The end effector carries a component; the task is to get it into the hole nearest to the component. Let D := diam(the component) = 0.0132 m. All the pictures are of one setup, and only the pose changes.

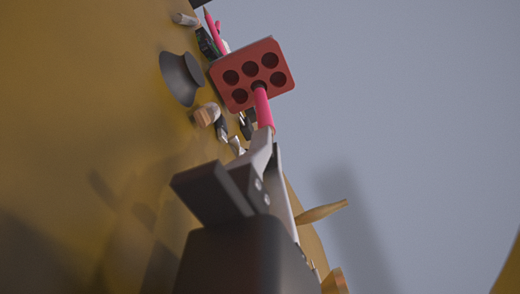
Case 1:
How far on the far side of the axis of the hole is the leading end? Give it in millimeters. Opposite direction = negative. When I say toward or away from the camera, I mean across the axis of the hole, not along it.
0
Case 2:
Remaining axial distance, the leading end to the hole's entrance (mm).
Hard to tell from this far: about 0 to 11 mm. A closer look would help.

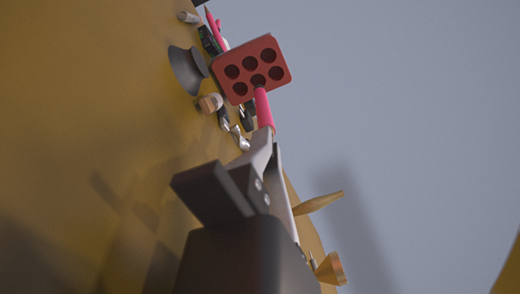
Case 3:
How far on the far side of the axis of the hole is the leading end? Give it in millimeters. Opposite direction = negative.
2
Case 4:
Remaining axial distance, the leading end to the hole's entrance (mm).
Hard to tell from this far: about 1 to 34 mm. A closer look would help.

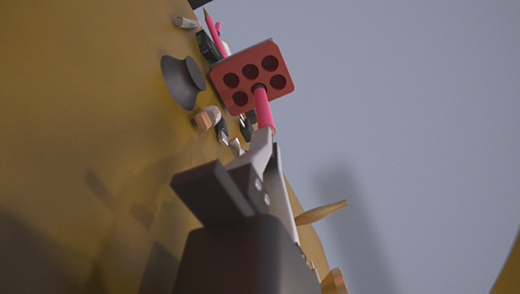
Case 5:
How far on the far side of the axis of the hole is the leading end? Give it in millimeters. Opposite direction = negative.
-4
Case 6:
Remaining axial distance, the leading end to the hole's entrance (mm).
Hard to tell from this far: about 0 to 14 mm. A closer look would help.

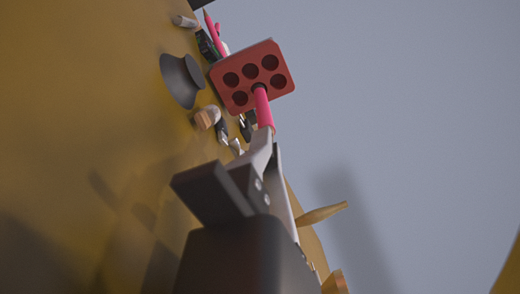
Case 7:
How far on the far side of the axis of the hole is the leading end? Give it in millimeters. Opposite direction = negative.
-3
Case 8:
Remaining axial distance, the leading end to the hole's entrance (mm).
Hard to tell from this far: about 0 to 10 mm. A closer look would help.

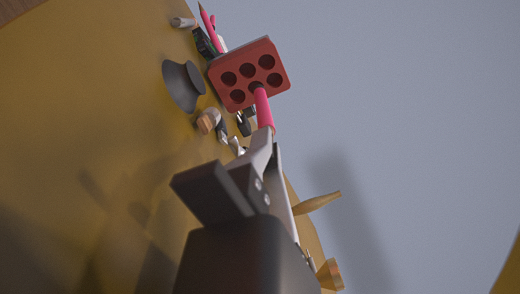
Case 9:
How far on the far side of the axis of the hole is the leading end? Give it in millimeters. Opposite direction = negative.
-4
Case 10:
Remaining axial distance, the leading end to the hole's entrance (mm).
Hard to tell from this far: about 0 to 21 mm. A closer look would help.

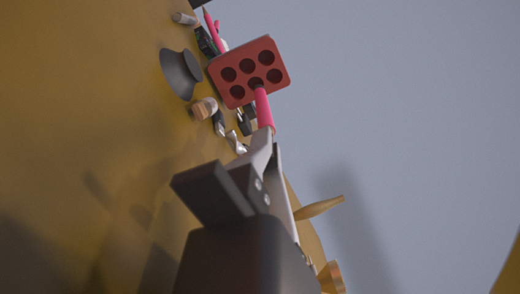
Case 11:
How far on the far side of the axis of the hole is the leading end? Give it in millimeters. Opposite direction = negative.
2
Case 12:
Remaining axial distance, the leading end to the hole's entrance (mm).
Hard to tell from this far: about 0 to 22 mm. A closer look would help.

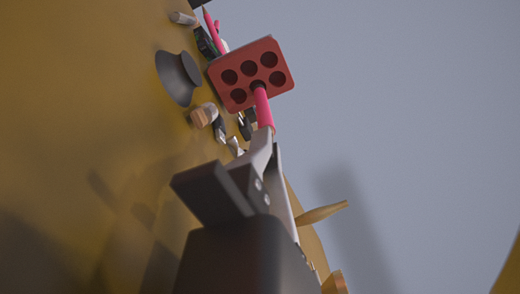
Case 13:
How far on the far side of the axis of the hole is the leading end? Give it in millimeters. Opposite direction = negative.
2
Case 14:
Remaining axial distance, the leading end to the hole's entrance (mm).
Hard to tell from this far: about 0 to 7 mm. A closer look would help.

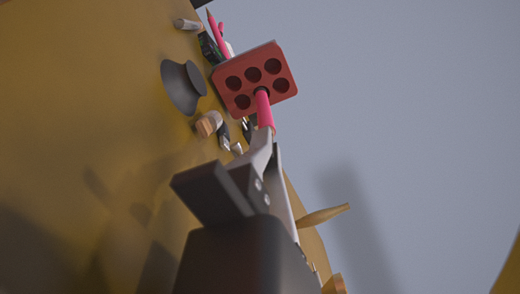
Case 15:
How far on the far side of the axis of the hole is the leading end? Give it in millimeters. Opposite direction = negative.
-3
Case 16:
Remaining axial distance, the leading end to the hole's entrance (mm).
Hard to tell from this far: about 0 to 7 mm. A closer look would help.
